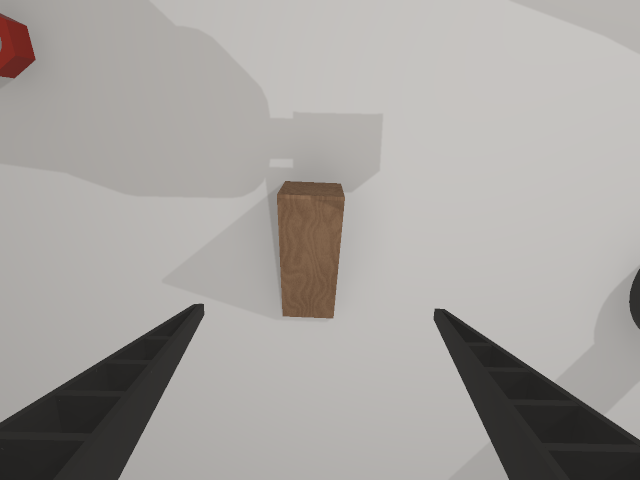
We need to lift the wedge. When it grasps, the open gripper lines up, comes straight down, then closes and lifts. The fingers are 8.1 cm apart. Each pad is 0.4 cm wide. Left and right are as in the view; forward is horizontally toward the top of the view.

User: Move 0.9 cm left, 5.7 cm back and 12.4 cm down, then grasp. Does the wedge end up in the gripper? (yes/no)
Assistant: no

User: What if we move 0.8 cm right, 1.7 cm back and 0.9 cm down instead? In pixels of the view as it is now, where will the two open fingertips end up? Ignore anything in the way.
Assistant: (235, 338) and (445, 343)

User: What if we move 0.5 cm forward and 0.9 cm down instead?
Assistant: (209, 287) and (428, 291)
